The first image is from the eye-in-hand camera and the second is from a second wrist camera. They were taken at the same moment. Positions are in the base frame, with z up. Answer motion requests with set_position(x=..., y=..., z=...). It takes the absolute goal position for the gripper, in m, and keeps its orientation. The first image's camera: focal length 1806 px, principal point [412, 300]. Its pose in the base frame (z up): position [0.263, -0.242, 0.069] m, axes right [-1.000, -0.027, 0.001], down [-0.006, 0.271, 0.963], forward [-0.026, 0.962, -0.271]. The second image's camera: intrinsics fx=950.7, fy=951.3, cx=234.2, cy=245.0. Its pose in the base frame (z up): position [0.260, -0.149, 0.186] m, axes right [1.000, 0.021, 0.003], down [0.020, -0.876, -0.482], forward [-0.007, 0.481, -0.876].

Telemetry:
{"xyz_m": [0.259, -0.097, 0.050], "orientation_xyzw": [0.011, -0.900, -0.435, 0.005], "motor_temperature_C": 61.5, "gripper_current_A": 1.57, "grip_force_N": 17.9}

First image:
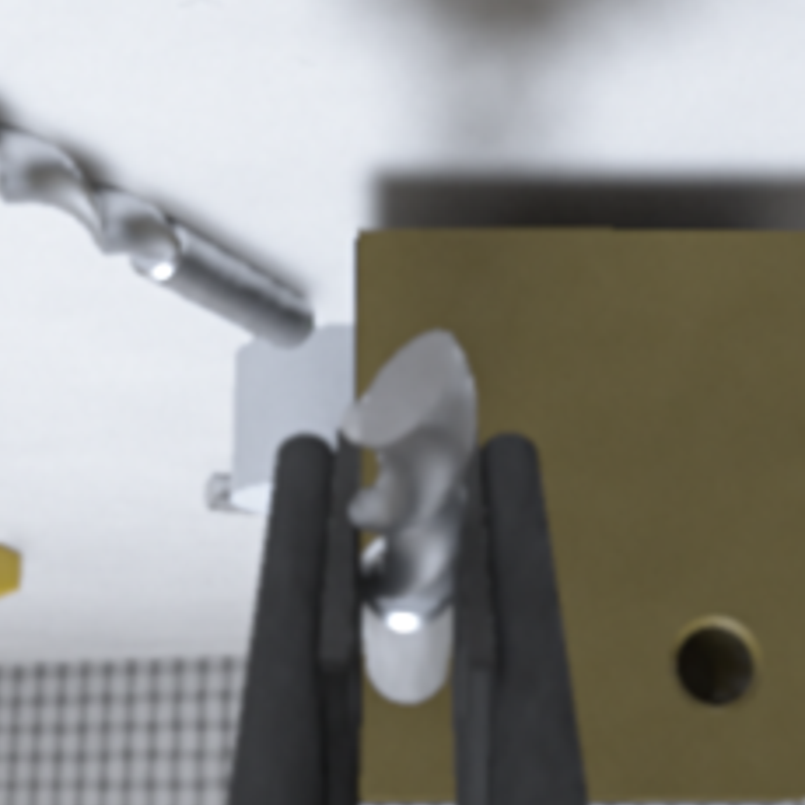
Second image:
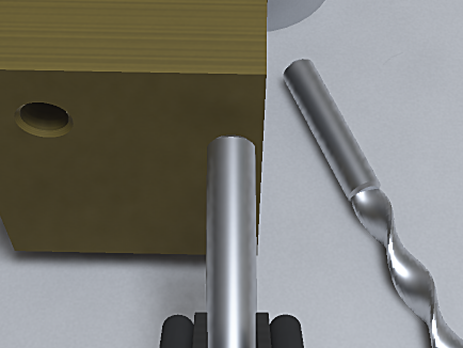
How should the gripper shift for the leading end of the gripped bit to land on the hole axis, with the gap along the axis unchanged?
set_position(x=0.227, y=-0.097, z=0.050)
